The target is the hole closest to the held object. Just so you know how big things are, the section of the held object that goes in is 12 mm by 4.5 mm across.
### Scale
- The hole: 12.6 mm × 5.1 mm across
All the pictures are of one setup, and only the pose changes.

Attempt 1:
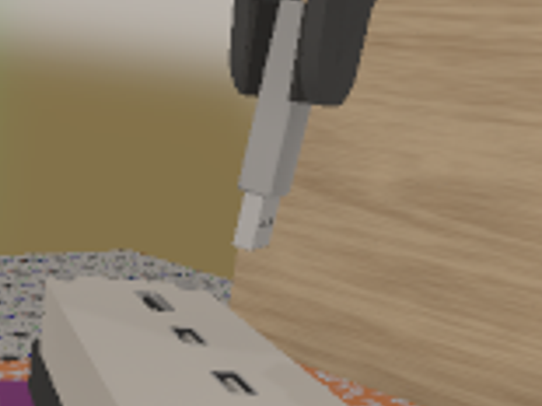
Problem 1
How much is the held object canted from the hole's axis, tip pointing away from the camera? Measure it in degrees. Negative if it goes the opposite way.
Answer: +1
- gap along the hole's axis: 21 mm

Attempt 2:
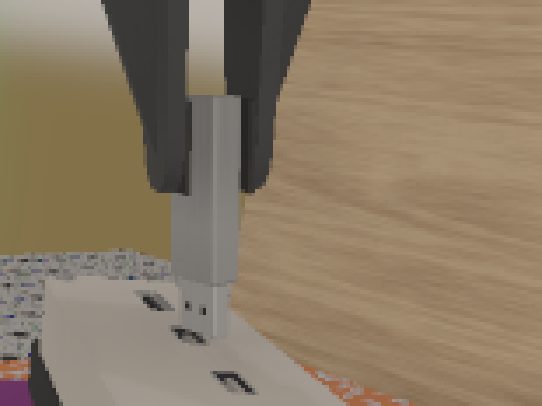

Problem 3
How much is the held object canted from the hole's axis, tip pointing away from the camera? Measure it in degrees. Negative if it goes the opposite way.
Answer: +2
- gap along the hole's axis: 1 mm
